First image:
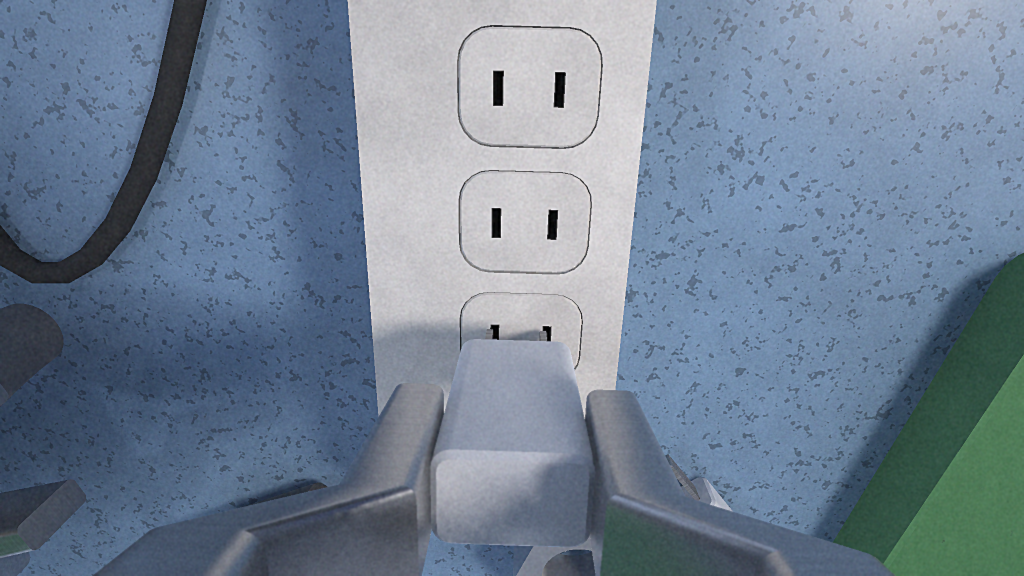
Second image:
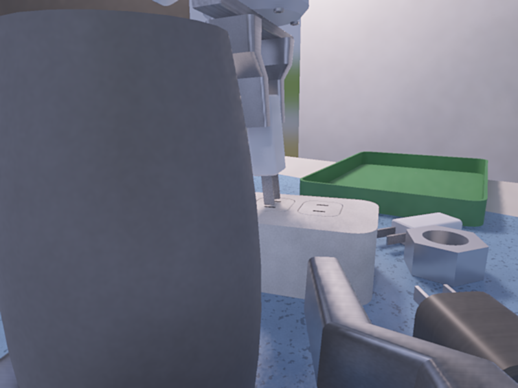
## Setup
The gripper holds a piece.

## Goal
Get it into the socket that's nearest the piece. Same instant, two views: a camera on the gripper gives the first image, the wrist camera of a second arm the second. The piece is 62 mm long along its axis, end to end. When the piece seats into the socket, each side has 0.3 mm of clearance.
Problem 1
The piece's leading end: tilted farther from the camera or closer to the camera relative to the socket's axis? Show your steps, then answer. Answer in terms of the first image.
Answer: Leading end at (516, 341)
50 mm back along its center line: (513, 456)
If it were straight, that would be at (510, 484)
The difference has a component of 26.5 px closer to the camera
At about 5.03 px/mm, that's 26.5 / 5.03 = 5.3 mm
Its tail end leans asin(5.3 / 50) = 6° that way, so its leading end points farther from the camera
Final answer: farther
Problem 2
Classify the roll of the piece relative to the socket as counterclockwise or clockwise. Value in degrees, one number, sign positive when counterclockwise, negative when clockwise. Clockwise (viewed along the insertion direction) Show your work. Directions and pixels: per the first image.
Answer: Across its leading end, its midline runs from (486, 340) to (545, 342)
Matched to the socket, that would run from (486, 340) to (545, 342)
So it's rolled about 0°
Final answer: 0
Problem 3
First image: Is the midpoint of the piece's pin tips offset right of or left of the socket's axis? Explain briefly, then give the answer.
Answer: Leading end at (516, 341), socket at (520, 338)
Gap along the axis ≈ 1.7 mm
Pushed straight in, it lands at (516, 338)
Its miss has a component of 4.4 px left
Scale that way ≈ 4.09 px/mm
Offset = 4.4 / 4.09 = 1.1 mm
Final answer: left
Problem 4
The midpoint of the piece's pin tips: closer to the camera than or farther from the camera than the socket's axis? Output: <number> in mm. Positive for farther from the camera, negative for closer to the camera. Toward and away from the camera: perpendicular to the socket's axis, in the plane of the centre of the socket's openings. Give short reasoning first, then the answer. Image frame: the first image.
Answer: The first image: leading end at (516, 341), socket at (520, 338)
The second image: leading end at (272, 201), socket at (272, 204)
Let g be the gap along the axis, d the offset away from the first image's camera, and s the offset to the right in the first image
s ≈ -1.1 mm
In the first image it looks 0.9 mm out along the axis: 0.46 g + 0.89 d + 0.01 s = 0.9
In the second image it looks 1.3 mm out along the axis: 0.96 g - 0.08 d + 0.27 s = 1.3
Solving: g = 1.7 mm, d = 0.2 mm
Final answer: +0.2
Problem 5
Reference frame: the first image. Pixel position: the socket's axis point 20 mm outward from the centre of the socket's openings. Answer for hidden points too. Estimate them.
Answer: (519, 381)
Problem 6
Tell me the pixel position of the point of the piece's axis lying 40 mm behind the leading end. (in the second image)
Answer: (265, 134)
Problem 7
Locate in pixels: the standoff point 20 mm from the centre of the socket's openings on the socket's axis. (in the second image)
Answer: (272, 171)
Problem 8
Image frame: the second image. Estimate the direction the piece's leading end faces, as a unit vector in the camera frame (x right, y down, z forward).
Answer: [0.11, 0.97, 0.21]
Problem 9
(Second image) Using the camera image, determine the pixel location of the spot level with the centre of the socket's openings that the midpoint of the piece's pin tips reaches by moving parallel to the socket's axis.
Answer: (272, 204)
